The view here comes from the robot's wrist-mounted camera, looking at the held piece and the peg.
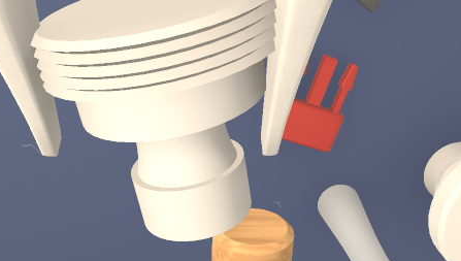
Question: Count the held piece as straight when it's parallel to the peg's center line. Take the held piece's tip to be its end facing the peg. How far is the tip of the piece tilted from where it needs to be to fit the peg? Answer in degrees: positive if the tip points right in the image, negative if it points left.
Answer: +10°
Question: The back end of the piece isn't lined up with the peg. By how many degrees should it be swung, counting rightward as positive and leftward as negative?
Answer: +10°
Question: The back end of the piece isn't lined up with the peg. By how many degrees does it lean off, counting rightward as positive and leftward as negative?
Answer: -10°
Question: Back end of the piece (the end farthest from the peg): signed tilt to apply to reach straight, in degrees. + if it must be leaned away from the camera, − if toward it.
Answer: 2°
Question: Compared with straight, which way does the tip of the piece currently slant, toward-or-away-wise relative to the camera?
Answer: Away from the camera
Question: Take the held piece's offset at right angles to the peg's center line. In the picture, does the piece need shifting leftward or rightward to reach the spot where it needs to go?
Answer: It needs shifting rightward.
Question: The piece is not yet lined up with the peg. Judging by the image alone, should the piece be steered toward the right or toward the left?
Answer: Toward the right
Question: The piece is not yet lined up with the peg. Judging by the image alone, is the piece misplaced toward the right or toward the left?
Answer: Toward the left
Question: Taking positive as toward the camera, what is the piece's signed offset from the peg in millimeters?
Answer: -2.8 mm
